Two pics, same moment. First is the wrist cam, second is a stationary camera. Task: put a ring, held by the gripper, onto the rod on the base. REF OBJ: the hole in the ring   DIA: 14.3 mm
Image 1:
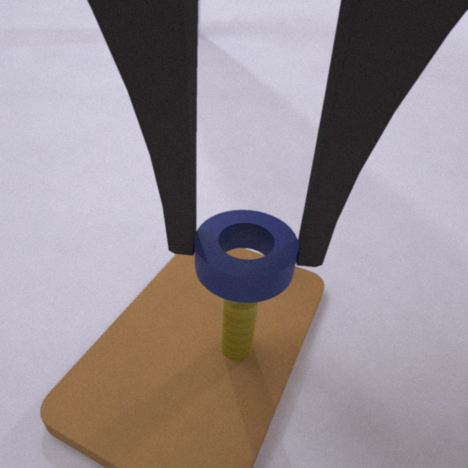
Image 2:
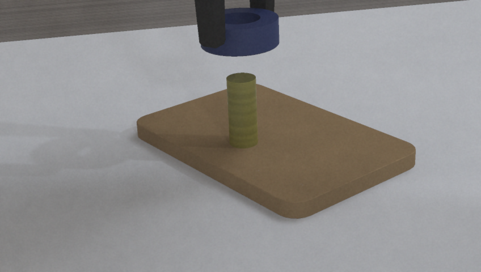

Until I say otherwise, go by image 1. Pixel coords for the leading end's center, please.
(244, 265)
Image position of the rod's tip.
(241, 296)
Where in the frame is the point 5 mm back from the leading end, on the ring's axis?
(245, 251)
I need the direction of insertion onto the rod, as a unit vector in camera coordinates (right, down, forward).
[-0.05, 0.78, 0.62]
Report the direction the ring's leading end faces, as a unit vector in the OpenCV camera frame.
[-0.05, 0.77, 0.63]
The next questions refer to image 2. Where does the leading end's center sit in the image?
(240, 44)
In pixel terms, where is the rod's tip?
(241, 77)
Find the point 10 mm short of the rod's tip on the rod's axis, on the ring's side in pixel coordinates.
(239, 49)
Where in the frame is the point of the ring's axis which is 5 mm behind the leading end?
(239, 29)
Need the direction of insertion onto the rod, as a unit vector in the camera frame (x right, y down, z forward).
[0.04, 0.91, 0.41]
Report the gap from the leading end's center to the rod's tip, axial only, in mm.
11.8 mm
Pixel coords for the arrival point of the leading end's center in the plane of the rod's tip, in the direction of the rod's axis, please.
(241, 77)
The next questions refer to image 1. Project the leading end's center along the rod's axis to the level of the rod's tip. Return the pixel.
(241, 296)
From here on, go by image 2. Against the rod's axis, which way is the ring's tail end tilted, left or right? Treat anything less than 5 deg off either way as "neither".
neither
